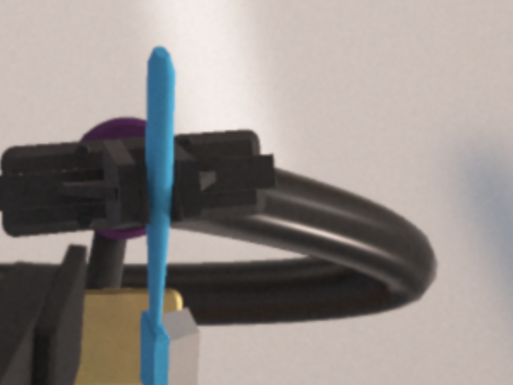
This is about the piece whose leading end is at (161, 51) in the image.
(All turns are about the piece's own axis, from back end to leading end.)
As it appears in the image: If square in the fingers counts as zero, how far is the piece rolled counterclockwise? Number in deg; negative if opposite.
+13
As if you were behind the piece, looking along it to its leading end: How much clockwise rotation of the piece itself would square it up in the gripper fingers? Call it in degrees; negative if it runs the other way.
-13
